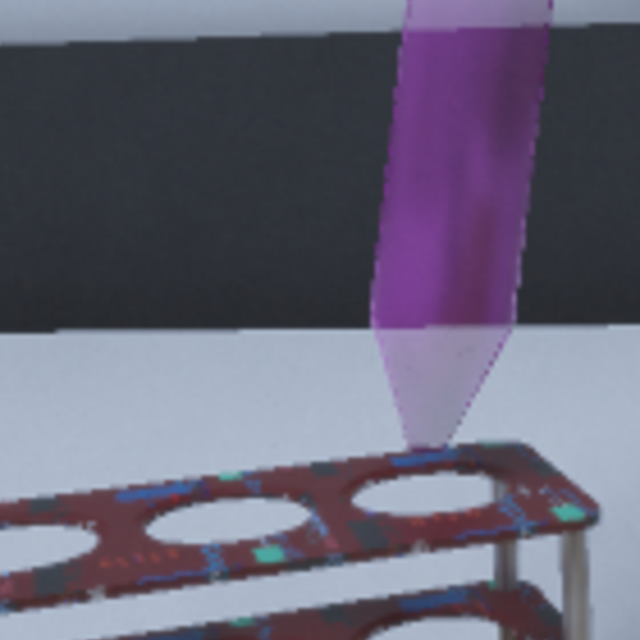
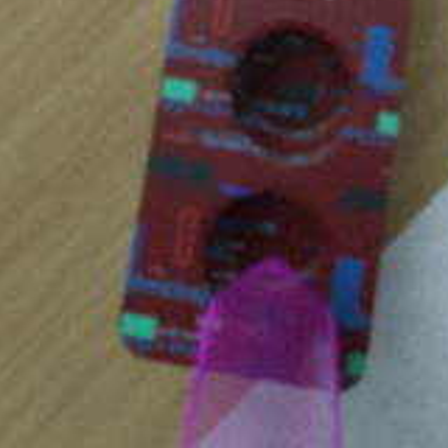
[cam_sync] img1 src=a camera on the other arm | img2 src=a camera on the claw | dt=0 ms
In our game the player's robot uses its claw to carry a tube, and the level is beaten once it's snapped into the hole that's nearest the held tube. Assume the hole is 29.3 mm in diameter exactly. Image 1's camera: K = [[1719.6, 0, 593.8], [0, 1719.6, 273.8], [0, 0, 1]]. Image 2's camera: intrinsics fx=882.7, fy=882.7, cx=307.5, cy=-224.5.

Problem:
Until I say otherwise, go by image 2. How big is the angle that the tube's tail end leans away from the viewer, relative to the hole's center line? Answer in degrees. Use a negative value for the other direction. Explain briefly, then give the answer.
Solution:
Tip at (273, 271)
30 mm back along its center line: (267, 360)
If it were straight, that would be at (264, 328)
The difference has a component of 32.6 px away from the viewer
At about 5.85 px/mm, that's 32.6 / 5.85 = 5.6 mm
Its tail end leans asin(5.6 / 30) = 11° that way, so its tip points toward the viewer
Answer: +11
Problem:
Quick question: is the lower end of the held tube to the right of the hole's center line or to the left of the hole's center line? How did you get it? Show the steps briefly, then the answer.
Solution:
Tip at (273, 271), hole at (265, 260)
Gap along the axis ≈ 6.5 mm
Pushed straight in, it lands at (275, 261)
Its miss has a component of 9.4 px to the right
Scale that way ≈ 4.37 px/mm
Offset = 9.4 / 4.37 = 2.2 mm
Answer: Right
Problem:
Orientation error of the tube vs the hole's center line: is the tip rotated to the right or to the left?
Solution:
Left
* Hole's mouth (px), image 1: (431, 486)
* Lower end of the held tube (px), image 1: (425, 449)
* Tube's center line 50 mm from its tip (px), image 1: (458, 181)
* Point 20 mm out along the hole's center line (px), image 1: (425, 380)
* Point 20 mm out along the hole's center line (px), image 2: (259, 293)
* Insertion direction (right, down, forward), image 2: [0.02, 0.19, 0.98]
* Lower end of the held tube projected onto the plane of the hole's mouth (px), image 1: (427, 483)
